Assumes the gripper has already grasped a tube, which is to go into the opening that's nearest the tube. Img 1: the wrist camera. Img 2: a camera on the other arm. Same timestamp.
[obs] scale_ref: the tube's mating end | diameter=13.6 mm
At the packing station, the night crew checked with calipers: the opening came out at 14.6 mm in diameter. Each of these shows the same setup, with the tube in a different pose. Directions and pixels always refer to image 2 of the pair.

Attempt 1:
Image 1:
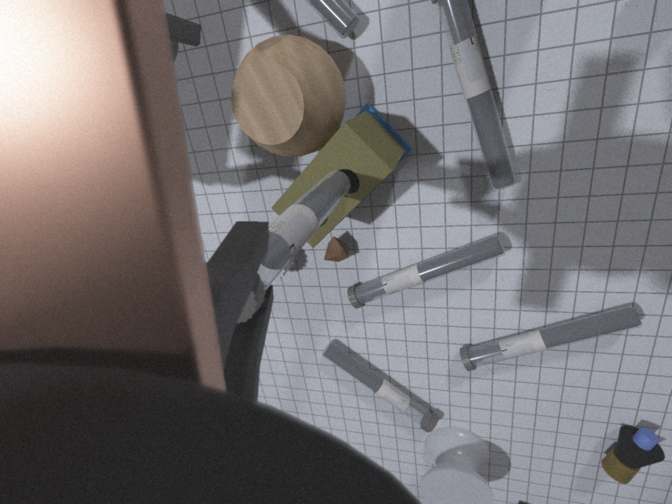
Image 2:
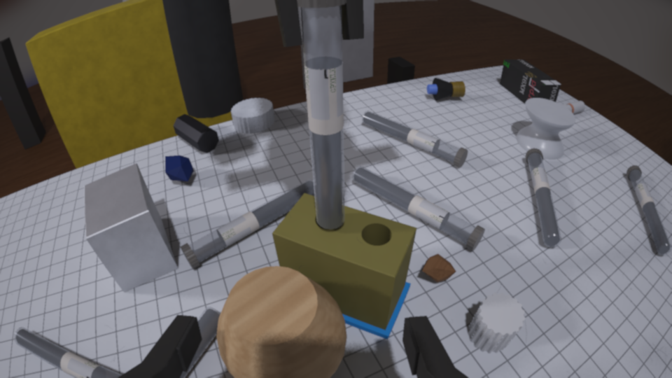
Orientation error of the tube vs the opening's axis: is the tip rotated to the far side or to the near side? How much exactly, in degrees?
0 degrees
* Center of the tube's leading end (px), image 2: (330, 220)
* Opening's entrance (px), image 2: (329, 219)
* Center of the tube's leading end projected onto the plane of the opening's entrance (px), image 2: (330, 223)
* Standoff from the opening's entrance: 2.5 mm

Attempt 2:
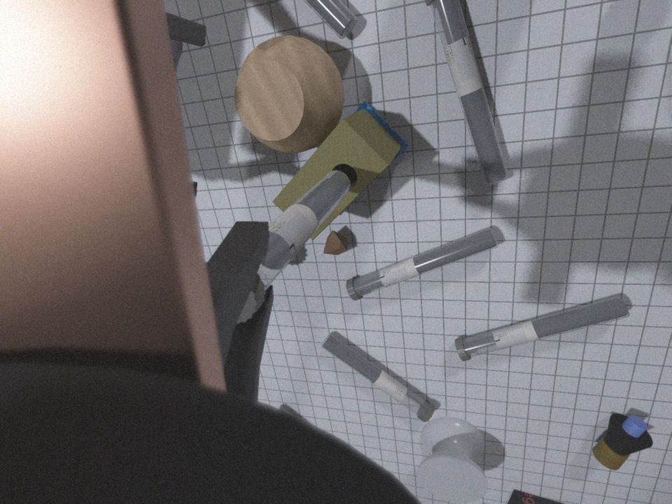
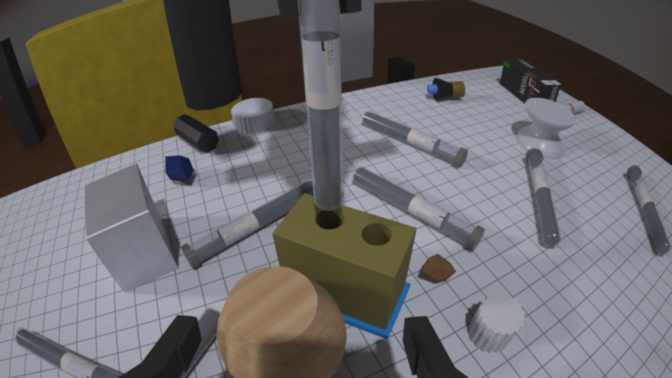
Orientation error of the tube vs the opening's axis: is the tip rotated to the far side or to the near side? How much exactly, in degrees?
0 degrees
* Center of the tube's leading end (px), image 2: (328, 201)
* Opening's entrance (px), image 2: (329, 219)
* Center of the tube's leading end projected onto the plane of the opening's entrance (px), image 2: (329, 219)
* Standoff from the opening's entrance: 11.6 mm

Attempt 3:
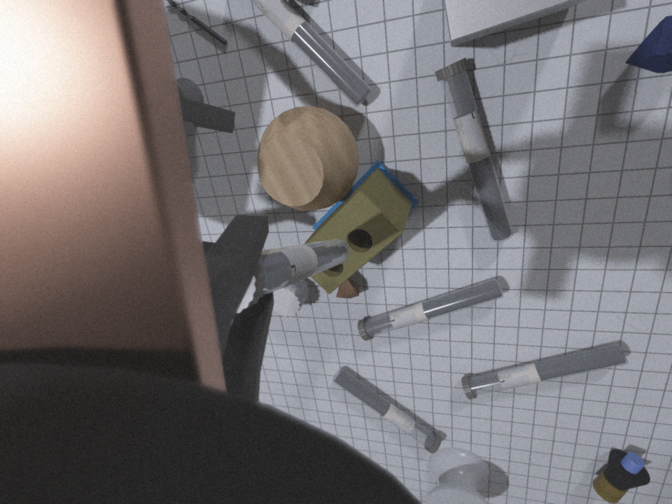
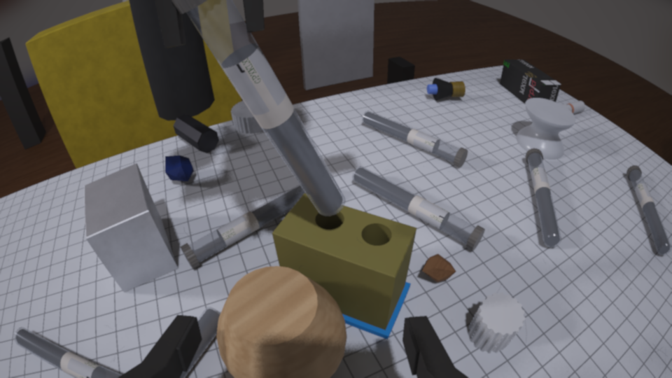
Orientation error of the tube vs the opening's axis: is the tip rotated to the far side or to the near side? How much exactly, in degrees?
Far side, 6 degrees
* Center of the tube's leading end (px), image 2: (331, 204)
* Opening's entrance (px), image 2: (329, 219)
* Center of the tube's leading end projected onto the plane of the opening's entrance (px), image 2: (333, 231)
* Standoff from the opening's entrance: 17.4 mm

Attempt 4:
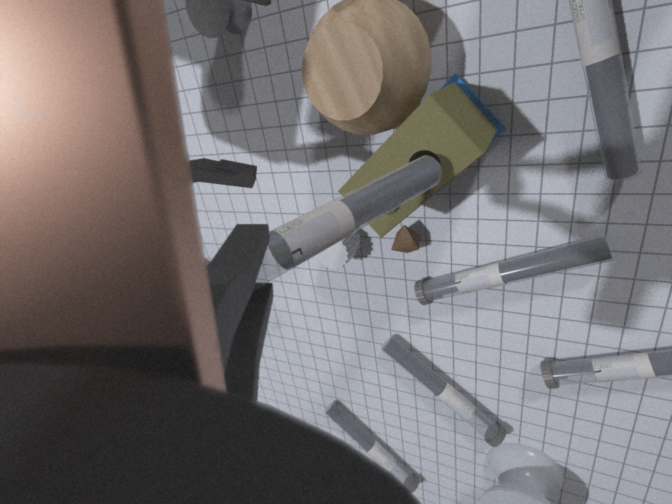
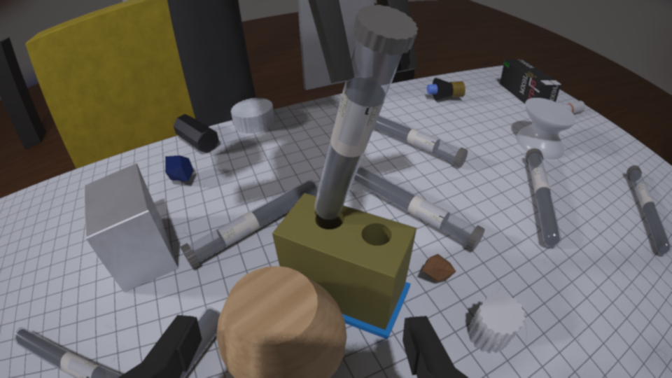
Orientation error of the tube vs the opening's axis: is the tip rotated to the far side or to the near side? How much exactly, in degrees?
Far side, 19 degrees
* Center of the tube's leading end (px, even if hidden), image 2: (327, 208)
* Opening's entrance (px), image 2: (329, 219)
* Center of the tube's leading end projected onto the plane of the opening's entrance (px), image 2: (328, 214)
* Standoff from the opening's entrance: 4.3 mm
